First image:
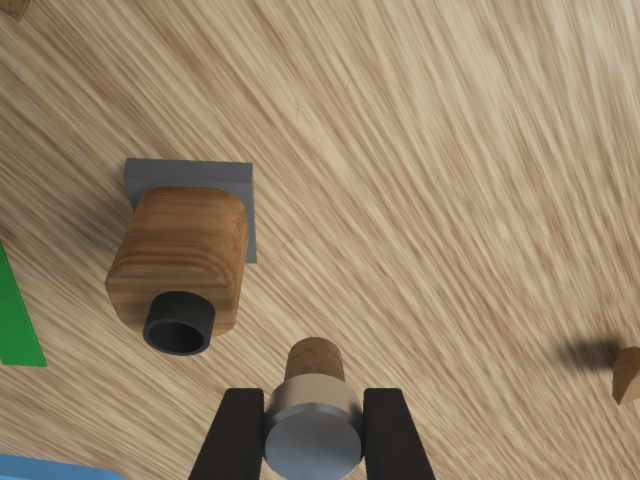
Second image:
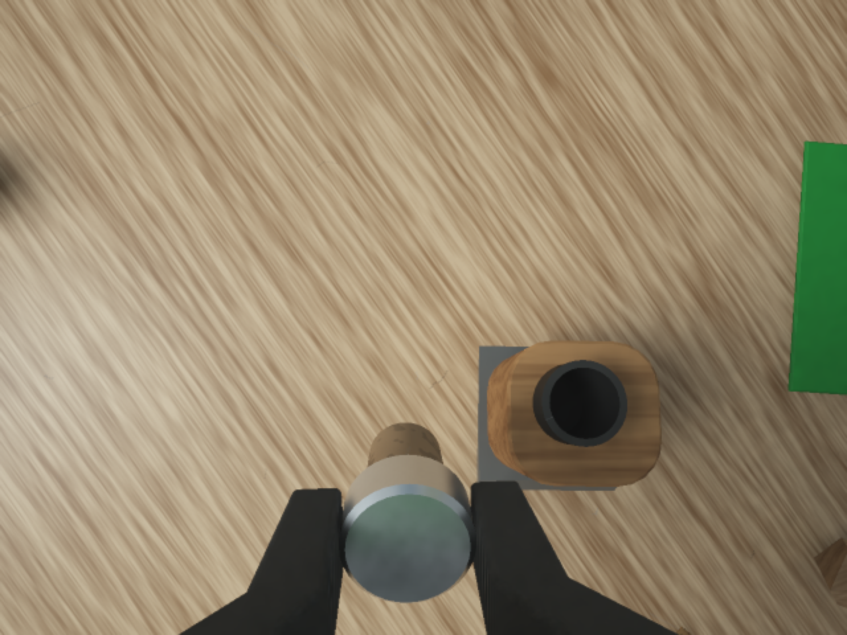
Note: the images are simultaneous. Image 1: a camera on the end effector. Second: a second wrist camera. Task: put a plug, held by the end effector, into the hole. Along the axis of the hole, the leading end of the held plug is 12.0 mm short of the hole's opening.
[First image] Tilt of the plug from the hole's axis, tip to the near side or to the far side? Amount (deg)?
far side, 24 degrees
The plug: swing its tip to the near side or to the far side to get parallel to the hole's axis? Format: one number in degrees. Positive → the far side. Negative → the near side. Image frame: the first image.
-24
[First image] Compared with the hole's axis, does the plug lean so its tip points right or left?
right
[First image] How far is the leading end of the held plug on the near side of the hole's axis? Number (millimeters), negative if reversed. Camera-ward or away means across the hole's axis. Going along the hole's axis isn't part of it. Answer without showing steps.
15.7
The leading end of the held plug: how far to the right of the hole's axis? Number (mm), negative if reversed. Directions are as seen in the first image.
35.7
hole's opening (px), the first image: (176, 338)
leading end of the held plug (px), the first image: (314, 360)
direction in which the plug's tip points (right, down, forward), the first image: [0.00, -0.35, 0.94]
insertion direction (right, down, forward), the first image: [0.00, -0.70, 0.71]
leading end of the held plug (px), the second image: (405, 455)
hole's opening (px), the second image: (584, 402)
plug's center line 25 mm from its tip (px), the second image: (407, 537)
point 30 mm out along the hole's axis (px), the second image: (639, 399)
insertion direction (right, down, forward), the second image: [-0.03, 0.16, 0.99]
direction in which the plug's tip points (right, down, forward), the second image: [-0.04, -0.26, 0.96]
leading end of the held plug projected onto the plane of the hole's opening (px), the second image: (405, 451)
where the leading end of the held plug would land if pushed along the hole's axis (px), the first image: (315, 319)
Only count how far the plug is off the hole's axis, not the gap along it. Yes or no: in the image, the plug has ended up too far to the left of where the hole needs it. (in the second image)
Yes
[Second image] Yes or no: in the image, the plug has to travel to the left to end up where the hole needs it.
No
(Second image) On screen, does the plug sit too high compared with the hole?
No
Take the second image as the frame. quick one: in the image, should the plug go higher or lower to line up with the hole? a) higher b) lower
a
